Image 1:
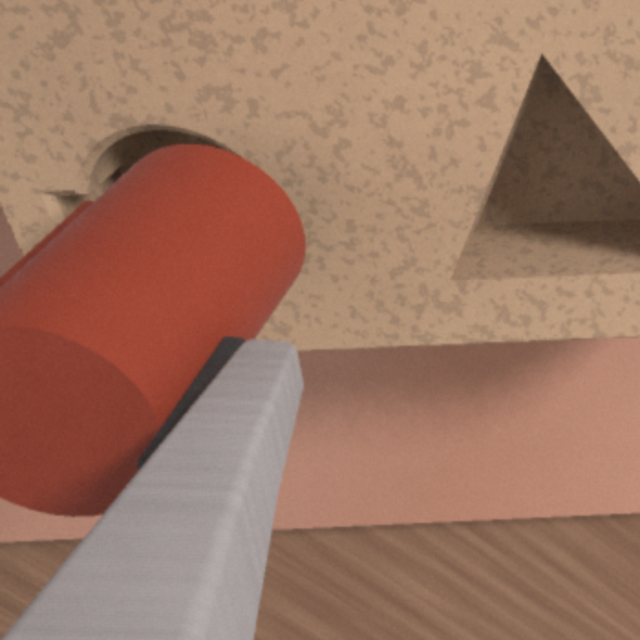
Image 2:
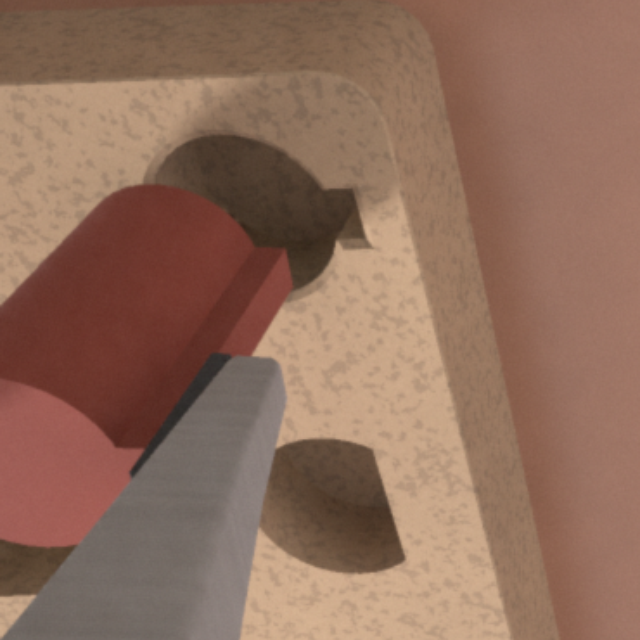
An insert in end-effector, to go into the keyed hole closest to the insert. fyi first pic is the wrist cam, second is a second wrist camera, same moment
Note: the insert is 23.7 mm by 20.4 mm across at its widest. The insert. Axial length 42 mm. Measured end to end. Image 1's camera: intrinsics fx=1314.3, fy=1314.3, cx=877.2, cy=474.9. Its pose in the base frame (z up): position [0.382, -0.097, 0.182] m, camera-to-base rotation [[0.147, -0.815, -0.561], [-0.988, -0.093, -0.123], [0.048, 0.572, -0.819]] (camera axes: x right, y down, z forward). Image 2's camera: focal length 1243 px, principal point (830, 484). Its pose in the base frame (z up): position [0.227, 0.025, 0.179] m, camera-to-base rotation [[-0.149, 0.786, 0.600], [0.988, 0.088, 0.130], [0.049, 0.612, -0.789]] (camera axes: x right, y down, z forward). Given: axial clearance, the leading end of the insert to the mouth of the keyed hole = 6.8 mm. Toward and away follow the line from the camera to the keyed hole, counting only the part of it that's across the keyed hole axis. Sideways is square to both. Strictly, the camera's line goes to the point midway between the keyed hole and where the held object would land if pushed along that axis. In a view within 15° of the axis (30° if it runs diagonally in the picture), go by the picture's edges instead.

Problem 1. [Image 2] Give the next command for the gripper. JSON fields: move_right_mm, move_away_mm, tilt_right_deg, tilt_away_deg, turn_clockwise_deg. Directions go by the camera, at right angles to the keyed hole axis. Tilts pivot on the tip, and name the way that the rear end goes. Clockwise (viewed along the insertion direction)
{"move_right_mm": 3.3, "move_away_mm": -6.0, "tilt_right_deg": 0, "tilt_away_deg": 0, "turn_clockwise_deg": -6}
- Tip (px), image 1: (213, 228)
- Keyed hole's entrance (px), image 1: (183, 221)
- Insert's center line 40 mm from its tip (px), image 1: (52, 414)
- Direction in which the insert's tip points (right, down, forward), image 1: [-0.05, -0.57, 0.82]
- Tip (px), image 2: (175, 261)
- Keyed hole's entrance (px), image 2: (243, 221)
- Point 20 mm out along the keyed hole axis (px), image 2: (186, 299)
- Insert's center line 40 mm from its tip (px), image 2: (24, 454)
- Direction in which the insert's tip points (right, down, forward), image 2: [-0.05, -0.61, 0.79]
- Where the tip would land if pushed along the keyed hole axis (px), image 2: (195, 236)
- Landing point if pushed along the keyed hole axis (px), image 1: (234, 205)
